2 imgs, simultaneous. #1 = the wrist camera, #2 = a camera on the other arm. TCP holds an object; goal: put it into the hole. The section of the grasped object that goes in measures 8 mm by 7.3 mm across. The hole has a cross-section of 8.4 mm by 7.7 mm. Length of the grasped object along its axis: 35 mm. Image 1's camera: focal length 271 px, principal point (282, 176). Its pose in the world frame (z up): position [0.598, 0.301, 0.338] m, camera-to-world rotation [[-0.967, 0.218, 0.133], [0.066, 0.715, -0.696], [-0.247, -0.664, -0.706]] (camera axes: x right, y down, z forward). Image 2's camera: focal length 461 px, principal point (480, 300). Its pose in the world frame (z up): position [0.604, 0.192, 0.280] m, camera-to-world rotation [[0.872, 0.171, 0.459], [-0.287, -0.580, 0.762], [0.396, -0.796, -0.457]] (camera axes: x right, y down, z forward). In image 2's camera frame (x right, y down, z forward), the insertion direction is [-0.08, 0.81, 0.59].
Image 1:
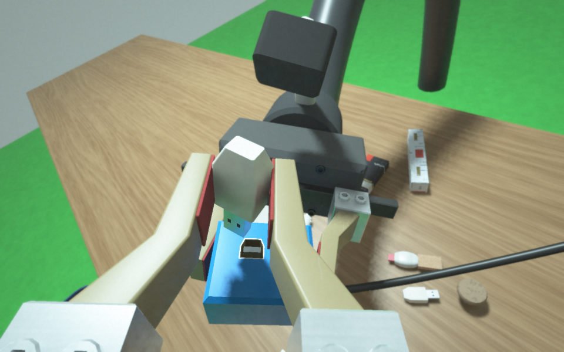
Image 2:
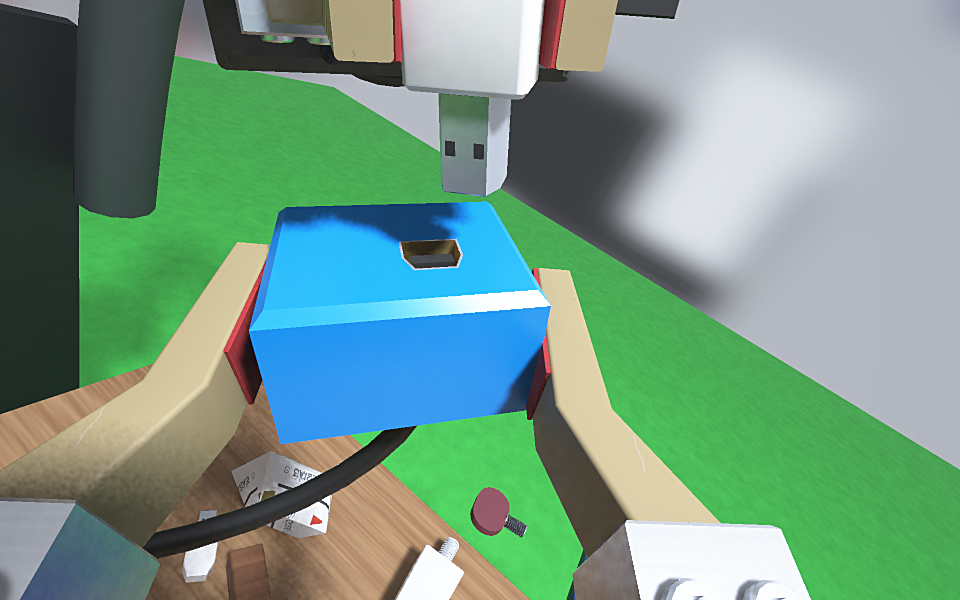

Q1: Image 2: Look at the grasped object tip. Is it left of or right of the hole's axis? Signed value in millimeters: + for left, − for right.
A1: -5
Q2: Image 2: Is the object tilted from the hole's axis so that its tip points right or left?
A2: right
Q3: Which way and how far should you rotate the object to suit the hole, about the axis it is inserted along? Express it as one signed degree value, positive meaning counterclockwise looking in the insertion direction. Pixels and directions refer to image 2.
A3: +27.2°
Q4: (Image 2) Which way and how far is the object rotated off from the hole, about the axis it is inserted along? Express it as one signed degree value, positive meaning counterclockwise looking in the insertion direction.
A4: -27.2°
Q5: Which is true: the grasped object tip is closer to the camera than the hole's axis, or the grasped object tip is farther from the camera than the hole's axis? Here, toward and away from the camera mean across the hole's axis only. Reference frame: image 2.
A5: closer
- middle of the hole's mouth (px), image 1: (252, 248)
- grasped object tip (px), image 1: (239, 225)
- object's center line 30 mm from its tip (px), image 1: (243, 161)
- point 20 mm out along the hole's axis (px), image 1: (253, 216)
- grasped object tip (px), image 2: (471, 184)
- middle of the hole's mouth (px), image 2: (432, 253)
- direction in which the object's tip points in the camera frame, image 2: [-0.02, 0.80, 0.59]
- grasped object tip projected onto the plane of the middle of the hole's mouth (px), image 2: (466, 259)
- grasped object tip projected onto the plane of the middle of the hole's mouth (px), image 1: (239, 242)
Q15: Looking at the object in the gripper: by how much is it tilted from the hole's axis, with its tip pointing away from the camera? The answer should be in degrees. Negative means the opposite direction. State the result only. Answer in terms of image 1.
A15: 0.5
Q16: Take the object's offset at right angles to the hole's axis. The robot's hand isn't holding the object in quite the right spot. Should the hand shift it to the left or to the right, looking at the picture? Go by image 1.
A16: It should shift it to the right.
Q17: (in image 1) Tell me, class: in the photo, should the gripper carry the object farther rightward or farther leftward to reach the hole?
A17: It should carry it farther rightward.
